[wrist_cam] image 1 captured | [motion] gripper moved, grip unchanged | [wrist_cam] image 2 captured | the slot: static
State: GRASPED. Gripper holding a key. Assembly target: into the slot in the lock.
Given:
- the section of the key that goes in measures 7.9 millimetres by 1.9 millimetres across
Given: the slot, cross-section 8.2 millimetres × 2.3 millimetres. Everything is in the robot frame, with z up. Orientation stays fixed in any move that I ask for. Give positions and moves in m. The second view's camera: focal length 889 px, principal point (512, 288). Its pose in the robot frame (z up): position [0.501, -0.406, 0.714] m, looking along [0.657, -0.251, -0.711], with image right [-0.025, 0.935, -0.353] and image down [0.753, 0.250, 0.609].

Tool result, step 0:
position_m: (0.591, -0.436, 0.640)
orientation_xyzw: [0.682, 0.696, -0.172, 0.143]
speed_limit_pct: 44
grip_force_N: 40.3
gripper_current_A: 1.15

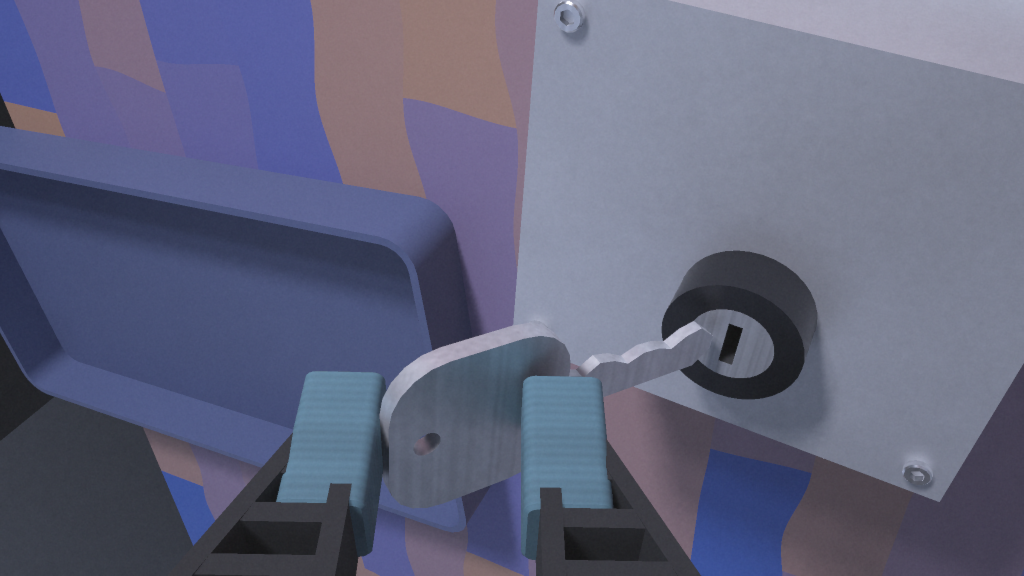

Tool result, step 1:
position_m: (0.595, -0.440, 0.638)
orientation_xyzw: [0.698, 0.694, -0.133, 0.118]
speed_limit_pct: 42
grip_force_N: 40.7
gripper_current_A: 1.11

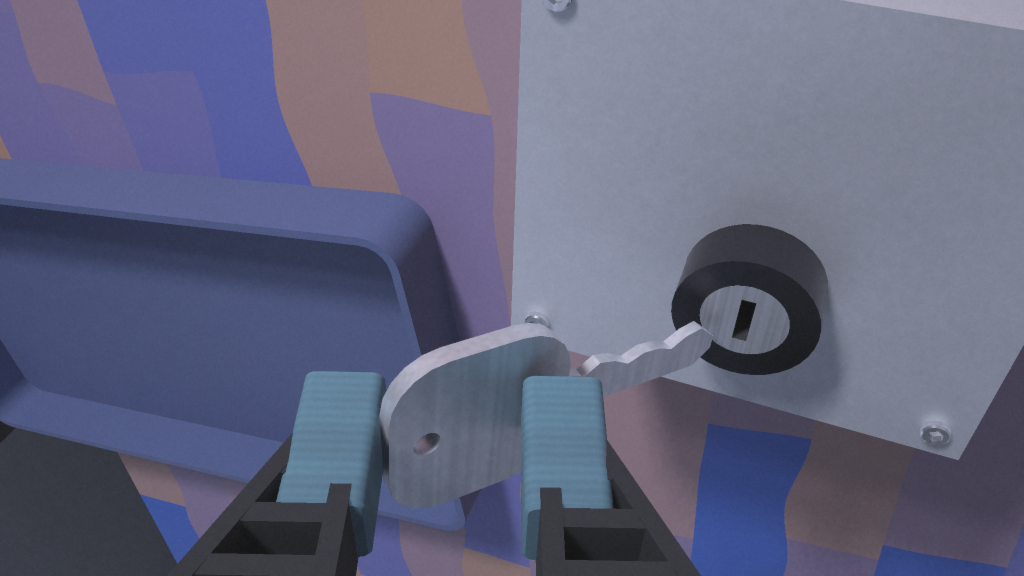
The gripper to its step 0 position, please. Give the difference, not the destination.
(-0.004, 0.004, 0.002)
